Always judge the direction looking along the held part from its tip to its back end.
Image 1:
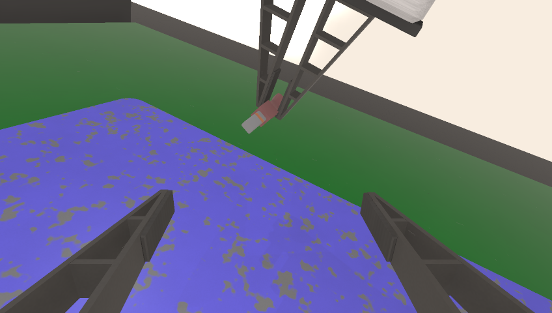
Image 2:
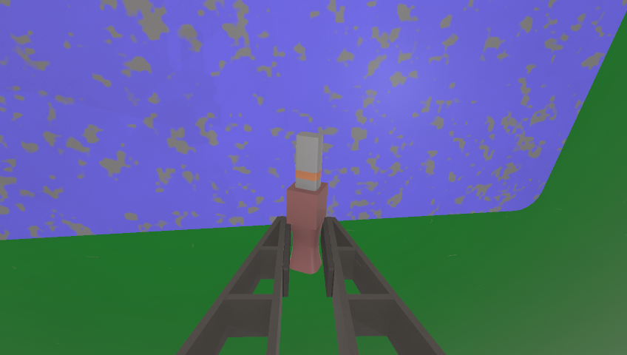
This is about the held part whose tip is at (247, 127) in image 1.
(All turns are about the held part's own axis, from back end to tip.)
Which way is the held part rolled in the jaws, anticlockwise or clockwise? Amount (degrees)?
23° clockwise
